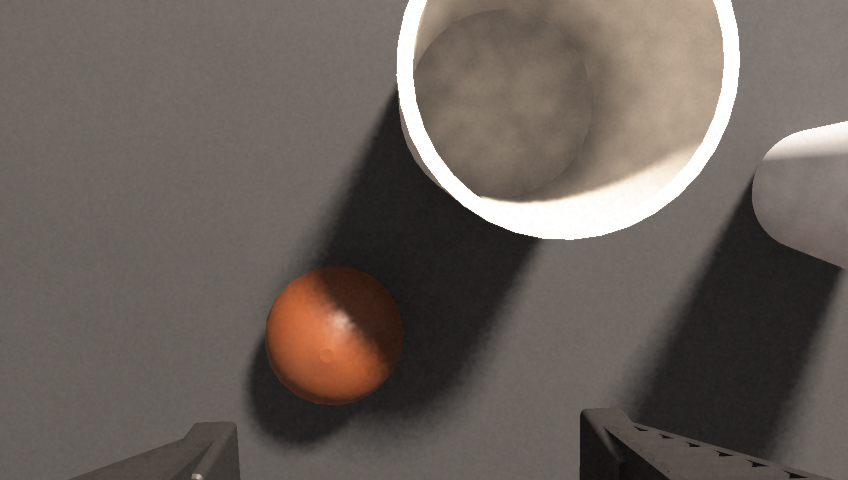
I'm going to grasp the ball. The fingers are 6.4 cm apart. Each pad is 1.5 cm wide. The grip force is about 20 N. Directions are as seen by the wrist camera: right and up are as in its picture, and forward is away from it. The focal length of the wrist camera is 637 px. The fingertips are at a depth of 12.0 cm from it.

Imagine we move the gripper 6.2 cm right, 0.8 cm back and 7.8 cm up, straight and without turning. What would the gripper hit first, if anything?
Nothing
